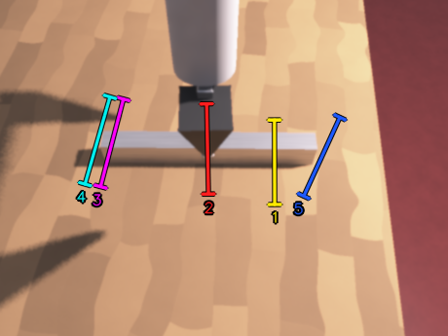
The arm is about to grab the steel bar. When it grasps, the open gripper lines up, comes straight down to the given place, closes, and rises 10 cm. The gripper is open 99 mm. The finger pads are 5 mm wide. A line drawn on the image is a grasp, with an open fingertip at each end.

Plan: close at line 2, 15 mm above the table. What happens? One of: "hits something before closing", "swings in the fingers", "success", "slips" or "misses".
success
